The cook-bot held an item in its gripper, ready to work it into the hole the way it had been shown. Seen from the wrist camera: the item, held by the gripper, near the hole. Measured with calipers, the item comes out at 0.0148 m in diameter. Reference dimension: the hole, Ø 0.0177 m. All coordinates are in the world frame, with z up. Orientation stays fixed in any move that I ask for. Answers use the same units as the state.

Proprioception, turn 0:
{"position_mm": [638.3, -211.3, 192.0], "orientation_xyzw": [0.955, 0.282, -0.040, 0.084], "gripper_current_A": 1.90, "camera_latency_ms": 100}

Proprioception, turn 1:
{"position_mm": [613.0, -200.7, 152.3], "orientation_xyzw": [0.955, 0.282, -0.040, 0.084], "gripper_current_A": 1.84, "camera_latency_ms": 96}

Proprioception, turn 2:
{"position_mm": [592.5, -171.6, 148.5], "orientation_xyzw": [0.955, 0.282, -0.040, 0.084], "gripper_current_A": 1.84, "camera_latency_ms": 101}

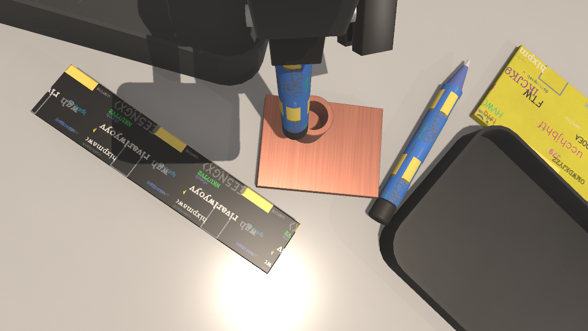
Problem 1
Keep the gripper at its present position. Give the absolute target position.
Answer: [592.5, -171.6, 148.5]
